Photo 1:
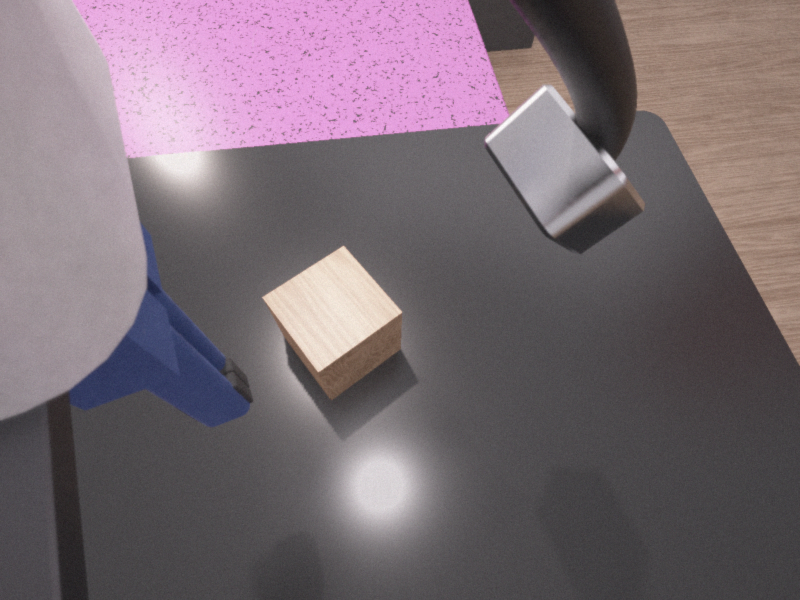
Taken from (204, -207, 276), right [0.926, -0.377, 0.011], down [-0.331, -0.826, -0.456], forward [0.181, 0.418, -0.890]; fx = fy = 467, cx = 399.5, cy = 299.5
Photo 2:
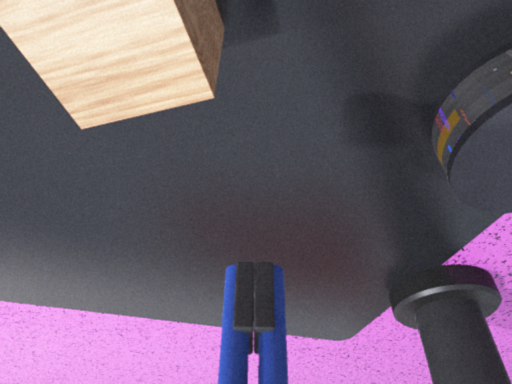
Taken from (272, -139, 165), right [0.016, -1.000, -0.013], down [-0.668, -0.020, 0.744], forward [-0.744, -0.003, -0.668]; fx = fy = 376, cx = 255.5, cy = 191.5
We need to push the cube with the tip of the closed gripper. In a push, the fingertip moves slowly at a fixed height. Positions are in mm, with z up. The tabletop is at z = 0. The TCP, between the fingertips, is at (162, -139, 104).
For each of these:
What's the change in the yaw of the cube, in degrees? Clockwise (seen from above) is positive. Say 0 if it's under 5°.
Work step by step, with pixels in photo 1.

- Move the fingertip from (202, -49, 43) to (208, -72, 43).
Center of mass: (337, 325)
Path: (292, 260) to (314, 288)
Looking along the push, its line passes 1 mm right of the center of mass.
That leaves almost no lever to turn it.
Answer: 0
